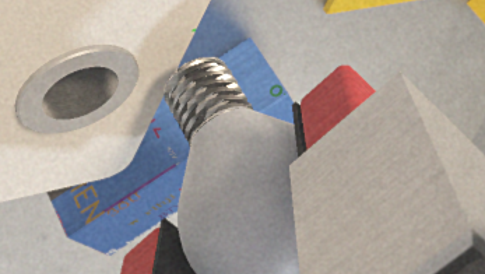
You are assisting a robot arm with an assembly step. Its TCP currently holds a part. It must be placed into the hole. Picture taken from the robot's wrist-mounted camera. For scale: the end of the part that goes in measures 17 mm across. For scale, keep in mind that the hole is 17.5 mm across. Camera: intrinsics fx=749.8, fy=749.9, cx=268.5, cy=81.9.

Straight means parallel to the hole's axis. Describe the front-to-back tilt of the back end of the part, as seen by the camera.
Leaning toward the camera

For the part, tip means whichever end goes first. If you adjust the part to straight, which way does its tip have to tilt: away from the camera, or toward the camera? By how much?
Toward the camera, 5.7 degrees

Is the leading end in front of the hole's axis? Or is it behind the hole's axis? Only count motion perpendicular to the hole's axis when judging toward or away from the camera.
behind

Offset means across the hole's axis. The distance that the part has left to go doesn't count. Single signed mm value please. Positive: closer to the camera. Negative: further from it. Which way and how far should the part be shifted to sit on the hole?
12

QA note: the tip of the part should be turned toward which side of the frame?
Left

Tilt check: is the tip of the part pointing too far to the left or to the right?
right
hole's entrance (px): [81, 93]
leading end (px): [195, 81]
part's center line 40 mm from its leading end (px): [273, 218]
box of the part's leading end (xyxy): [164, 57, 225, 103]
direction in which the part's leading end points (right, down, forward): [-0.45, -0.70, 0.55]
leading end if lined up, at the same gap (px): [87, 107]
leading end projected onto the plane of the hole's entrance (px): [187, 68]
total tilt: 6.0 degrees
